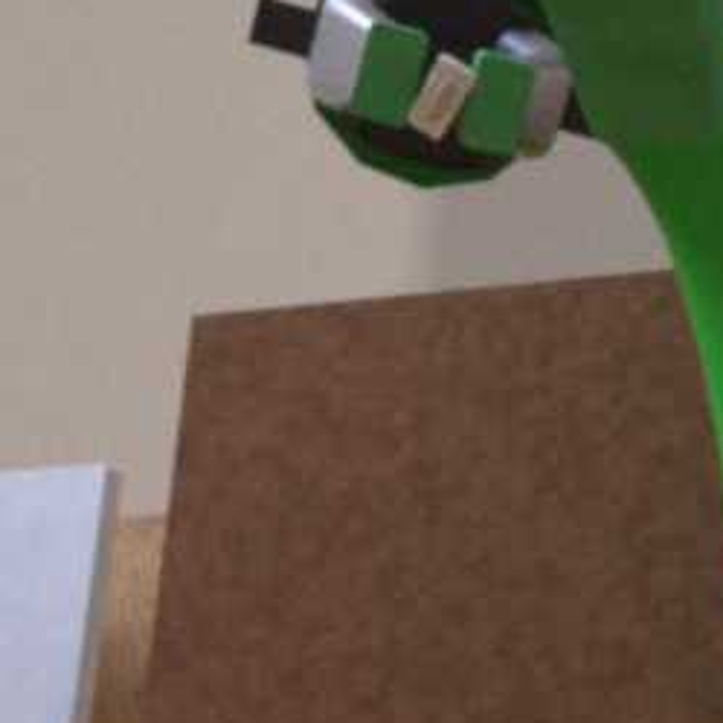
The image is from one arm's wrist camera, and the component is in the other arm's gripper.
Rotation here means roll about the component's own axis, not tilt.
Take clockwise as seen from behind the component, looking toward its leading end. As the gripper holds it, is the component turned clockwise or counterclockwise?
Counterclockwise
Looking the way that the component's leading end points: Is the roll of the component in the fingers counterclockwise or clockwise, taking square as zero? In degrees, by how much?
Counterclockwise, 16 degrees
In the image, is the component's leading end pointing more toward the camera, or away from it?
Toward
